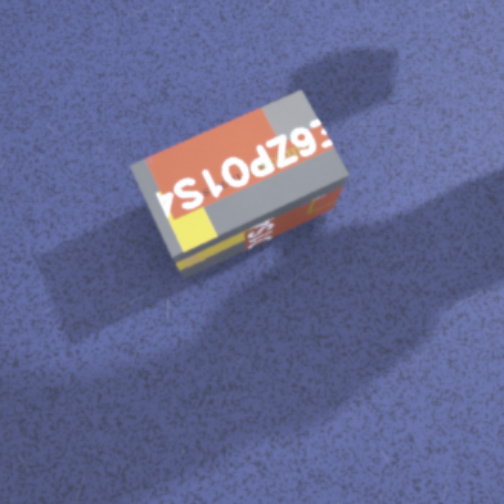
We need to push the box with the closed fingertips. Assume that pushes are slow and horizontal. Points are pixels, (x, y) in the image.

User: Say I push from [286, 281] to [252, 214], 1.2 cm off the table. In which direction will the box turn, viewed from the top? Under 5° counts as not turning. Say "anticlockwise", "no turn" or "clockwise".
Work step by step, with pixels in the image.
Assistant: In the image, it goes mostly up.
The center of mass is at [240, 189]. Projected to the push's height, it's at [240, 197].
The push's line passes through the center of mass.
Pushing up, through the center of mass, slides it with almost no turn.
Answer: no turn
